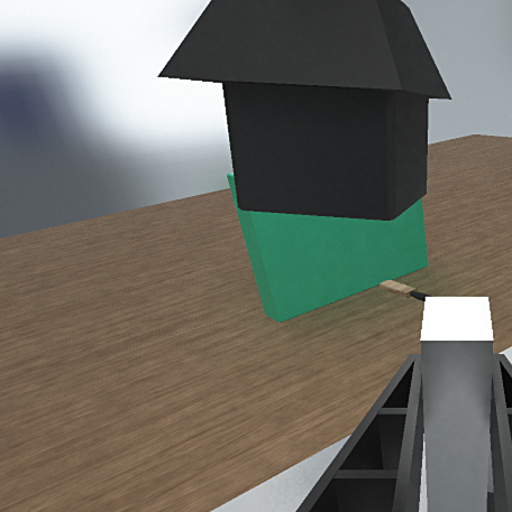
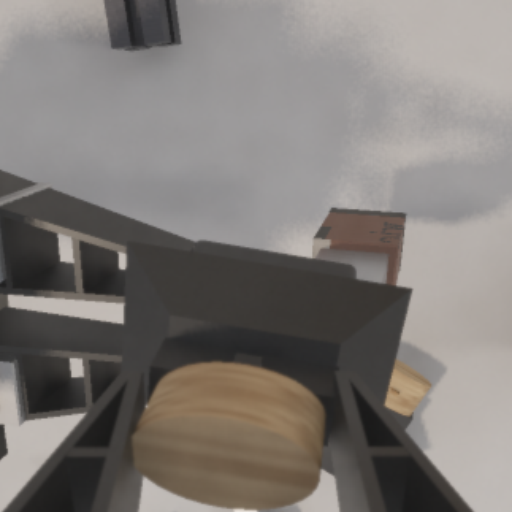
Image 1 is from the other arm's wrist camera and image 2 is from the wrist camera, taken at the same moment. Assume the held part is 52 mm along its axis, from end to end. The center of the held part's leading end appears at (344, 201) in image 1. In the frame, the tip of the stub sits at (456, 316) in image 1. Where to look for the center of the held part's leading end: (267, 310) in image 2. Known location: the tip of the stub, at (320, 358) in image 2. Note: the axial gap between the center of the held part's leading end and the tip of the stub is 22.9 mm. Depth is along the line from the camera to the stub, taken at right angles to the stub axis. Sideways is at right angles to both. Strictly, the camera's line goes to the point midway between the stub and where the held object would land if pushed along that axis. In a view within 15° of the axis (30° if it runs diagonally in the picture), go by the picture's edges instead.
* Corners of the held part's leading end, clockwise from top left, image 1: (233, 210), (307, 186), (428, 194), (394, 221)
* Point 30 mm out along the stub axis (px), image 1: (456, 144)
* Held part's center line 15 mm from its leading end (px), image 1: (339, 91)
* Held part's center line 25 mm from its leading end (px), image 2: (250, 370)
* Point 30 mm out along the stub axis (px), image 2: (296, 419)
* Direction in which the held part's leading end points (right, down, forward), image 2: [0.11, -0.51, 0.86]
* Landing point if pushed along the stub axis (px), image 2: (289, 275)
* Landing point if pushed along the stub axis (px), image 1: (358, 333)
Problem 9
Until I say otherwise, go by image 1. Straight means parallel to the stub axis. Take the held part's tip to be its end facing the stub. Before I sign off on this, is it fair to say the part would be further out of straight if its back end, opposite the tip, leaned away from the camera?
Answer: Yes
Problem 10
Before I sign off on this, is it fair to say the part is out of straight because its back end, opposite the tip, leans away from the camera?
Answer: Yes
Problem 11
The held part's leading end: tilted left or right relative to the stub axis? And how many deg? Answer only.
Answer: 3° left
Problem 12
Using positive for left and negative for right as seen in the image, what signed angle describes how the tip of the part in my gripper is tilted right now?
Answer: 3°
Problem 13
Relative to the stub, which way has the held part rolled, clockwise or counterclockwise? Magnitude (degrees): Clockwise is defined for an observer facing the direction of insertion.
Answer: 6° clockwise
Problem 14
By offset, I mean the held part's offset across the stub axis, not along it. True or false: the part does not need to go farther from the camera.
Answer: False
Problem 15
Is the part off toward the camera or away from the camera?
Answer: toward the camera
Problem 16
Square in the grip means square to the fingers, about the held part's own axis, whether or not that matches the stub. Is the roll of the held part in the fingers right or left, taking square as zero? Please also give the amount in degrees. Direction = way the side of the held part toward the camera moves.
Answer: 7° left
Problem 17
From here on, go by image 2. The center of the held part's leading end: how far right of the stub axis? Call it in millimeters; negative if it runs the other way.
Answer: -13
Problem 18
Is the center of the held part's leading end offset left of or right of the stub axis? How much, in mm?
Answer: 13 mm left
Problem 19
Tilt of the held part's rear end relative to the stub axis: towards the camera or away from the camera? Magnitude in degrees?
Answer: 1° away
